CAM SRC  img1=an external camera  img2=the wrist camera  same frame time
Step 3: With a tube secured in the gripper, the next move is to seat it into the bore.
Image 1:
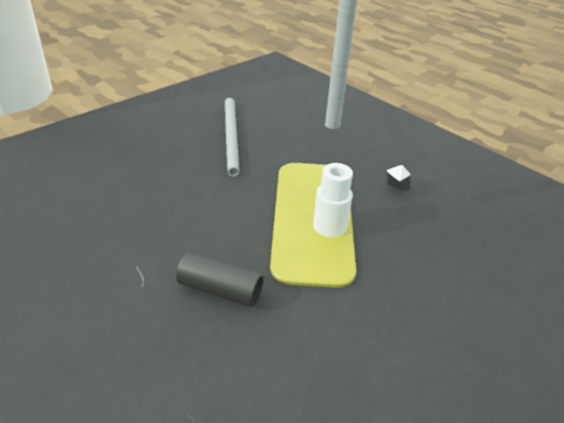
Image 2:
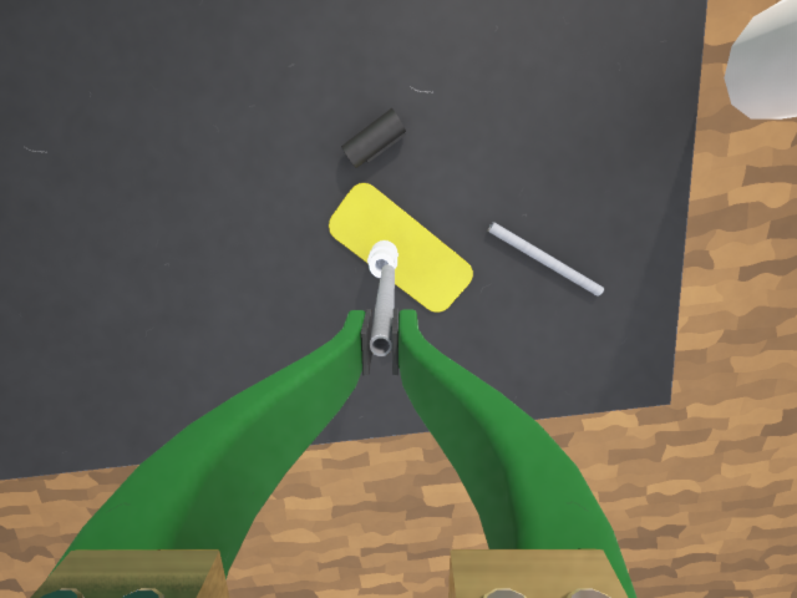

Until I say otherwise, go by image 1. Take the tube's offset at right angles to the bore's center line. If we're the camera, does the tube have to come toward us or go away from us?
toward us
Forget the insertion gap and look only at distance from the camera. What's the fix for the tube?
Move it toward the camera.
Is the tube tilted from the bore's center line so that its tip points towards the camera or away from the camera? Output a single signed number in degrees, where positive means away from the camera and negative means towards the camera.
-1
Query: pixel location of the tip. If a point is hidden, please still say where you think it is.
[332, 125]
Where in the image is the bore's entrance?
[337, 171]
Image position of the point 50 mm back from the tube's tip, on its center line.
[344, 32]
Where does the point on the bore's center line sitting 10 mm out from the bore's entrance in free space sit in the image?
[339, 156]
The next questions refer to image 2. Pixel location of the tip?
[388, 270]
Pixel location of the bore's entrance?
[381, 265]
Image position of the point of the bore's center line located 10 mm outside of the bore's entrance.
[380, 269]
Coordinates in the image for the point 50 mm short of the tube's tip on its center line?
[385, 296]
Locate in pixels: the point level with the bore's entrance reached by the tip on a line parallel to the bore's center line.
[389, 260]
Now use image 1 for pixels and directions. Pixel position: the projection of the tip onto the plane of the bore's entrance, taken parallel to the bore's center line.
[327, 168]
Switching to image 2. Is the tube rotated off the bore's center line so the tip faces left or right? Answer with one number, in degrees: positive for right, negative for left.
0
